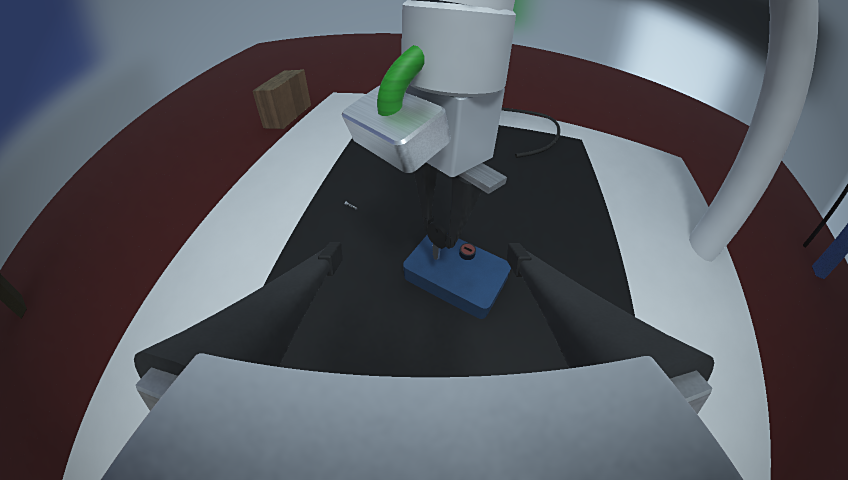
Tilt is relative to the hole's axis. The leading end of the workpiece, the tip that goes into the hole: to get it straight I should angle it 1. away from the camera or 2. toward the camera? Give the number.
1
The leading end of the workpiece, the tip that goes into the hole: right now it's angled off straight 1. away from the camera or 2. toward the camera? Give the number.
2
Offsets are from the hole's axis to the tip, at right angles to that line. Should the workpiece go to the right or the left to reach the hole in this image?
The right
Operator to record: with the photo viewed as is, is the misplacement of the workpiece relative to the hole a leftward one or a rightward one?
Leftward
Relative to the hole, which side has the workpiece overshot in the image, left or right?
Left
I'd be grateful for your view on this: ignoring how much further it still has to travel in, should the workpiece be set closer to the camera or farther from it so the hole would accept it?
farther
